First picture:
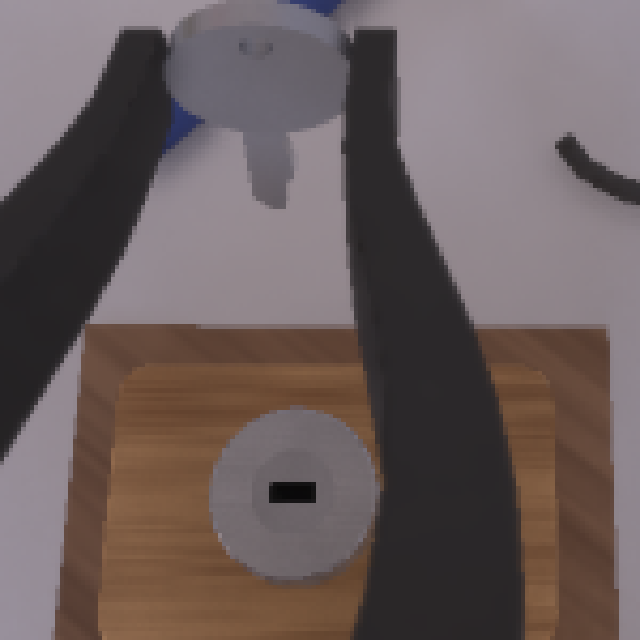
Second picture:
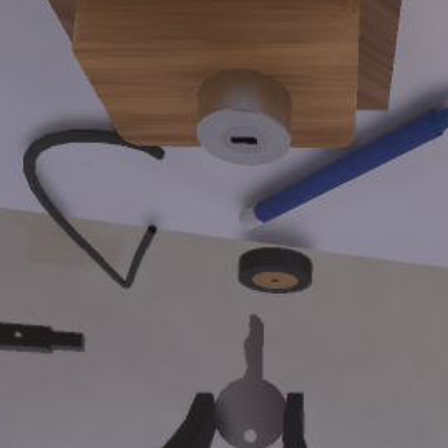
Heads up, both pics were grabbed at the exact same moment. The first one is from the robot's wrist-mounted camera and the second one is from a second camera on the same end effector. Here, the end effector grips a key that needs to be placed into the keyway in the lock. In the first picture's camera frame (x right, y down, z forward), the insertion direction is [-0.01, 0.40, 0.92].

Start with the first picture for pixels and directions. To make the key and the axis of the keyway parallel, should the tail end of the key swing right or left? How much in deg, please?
left, 1 deg
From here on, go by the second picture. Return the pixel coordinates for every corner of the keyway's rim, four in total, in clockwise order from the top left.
x=230, y=136, x=256, y=137, x=257, y=143, x=231, y=143
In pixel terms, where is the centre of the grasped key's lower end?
x=254, y=315
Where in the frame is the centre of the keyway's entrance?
x=244, y=140
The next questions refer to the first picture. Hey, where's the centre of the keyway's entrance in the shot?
x=292, y=492
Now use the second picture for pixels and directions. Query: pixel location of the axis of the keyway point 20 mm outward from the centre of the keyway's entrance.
x=240, y=208
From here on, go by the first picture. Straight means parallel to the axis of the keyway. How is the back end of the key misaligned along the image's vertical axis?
Tilted up
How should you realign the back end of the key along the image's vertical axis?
Tilt it down
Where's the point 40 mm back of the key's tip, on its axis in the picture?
x=255, y=24
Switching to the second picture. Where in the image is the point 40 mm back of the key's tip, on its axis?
x=250, y=442
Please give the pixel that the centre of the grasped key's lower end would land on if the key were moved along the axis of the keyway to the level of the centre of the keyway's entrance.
x=258, y=202
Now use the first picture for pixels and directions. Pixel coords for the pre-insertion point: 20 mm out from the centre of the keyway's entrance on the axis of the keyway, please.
x=279, y=473
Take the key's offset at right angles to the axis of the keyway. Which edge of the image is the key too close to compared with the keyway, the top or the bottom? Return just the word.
top
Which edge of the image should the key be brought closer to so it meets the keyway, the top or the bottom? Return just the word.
bottom
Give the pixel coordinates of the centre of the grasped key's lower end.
x=279, y=200
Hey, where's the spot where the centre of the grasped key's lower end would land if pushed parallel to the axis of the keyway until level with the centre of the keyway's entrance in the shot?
x=304, y=272
